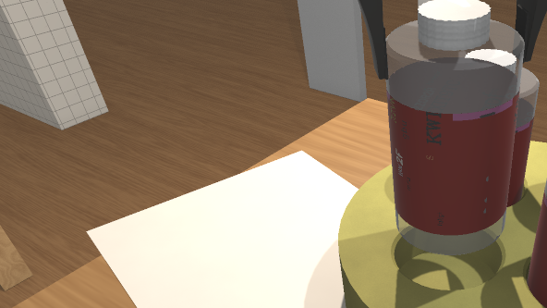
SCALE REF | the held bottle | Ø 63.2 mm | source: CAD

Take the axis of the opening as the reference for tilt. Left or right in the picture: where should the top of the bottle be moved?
Right

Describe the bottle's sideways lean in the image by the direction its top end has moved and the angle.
Left, 2°

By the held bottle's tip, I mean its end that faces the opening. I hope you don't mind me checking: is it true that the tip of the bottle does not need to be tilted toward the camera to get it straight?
No

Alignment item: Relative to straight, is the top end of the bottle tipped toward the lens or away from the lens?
The top end is tipped 2° toward the lens.

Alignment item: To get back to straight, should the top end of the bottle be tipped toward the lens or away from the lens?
The top end should be tipped 2° away from the lens.
